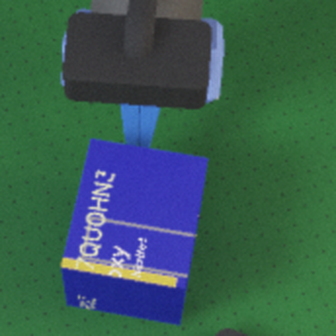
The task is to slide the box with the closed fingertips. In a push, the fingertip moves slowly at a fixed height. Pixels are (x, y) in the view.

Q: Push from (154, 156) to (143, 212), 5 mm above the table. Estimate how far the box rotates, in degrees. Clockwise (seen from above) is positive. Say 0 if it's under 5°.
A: 0

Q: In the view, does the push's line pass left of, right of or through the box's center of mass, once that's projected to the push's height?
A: Through it

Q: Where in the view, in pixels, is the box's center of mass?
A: (136, 233)

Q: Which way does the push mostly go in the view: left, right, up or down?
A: down
